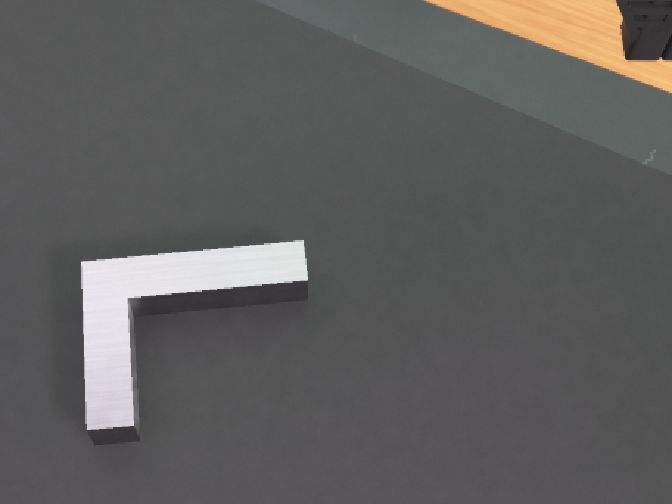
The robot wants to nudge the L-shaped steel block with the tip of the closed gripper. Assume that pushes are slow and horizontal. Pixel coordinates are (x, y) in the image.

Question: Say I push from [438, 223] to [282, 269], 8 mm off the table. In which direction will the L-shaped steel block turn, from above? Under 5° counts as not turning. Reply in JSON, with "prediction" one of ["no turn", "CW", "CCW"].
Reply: {"prediction": "no turn"}
